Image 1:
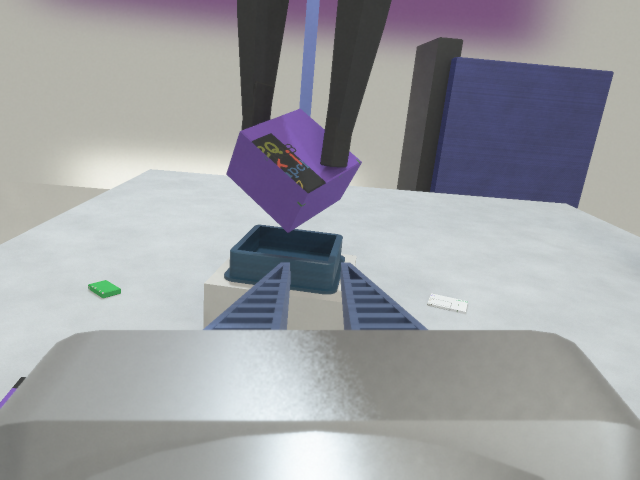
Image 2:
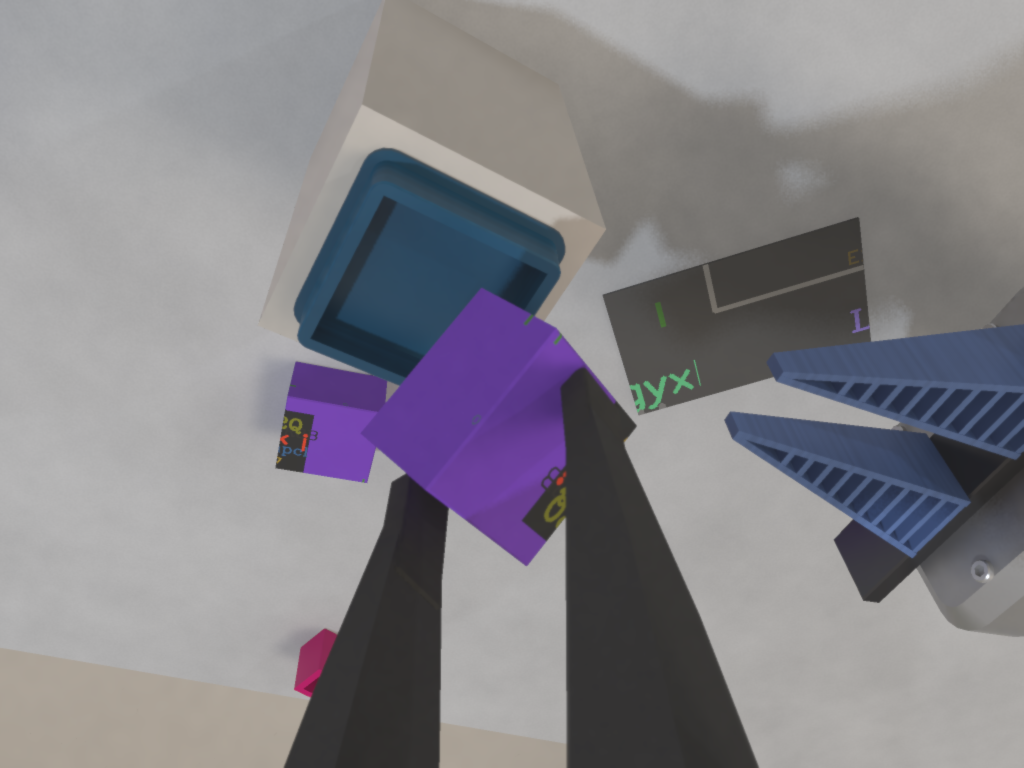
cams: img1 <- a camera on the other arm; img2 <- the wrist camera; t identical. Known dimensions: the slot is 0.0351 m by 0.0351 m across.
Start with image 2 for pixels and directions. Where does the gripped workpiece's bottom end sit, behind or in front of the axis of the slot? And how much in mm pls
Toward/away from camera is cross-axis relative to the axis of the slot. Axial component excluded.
Behind, 6.3 mm

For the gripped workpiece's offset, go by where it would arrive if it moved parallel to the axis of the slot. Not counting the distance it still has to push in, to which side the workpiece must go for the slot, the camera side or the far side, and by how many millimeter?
To the camera side, 6.3 mm.

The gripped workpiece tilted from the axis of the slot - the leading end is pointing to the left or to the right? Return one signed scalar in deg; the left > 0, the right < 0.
+34

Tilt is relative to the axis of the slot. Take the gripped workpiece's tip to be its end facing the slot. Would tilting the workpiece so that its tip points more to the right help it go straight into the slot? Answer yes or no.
yes

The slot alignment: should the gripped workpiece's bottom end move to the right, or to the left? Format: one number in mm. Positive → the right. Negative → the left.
-7.9

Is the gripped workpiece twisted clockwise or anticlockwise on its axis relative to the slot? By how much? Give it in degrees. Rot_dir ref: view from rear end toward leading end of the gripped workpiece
Clockwise, 25°

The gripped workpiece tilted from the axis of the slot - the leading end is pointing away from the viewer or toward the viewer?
Away

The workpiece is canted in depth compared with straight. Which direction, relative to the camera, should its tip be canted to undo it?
Toward the camera
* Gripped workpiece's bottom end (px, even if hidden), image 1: (285, 188)
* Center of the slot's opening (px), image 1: (290, 242)
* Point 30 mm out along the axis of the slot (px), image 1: (295, 169)
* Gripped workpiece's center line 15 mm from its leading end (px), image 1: (298, 158)
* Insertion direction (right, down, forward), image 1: [-0.08, 0.94, 0.32]
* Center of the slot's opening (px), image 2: (427, 306)
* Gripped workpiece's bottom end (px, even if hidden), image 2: (469, 405)
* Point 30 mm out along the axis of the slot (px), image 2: (424, 396)
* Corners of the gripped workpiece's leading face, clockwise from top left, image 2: (479, 290), (561, 382), (460, 508), (362, 431)
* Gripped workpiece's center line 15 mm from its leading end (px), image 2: (520, 440)
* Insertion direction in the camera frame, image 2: [-0.06, -0.58, 0.81]
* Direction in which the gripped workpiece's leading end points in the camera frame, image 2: [-0.61, -0.39, 0.70]
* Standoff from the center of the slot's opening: 24.2 mm
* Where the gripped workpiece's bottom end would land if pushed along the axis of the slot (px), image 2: (467, 333)
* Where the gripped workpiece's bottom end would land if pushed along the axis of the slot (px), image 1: (281, 248)
